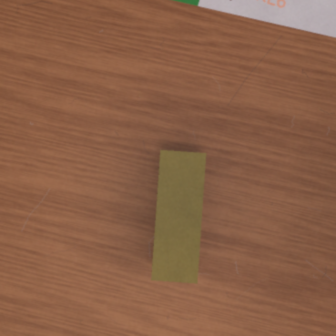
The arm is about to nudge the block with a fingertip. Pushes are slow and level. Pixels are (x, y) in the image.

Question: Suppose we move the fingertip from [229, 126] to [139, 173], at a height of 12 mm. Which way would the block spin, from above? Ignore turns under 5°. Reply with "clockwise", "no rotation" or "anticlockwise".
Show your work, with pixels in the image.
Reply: In the image, it goes mostly left.
The center of mass is at [177, 213].
The push's line passes above the center of mass.
Pushing left, above the center of mass, turns it counterclockwise.
Answer: anticlockwise
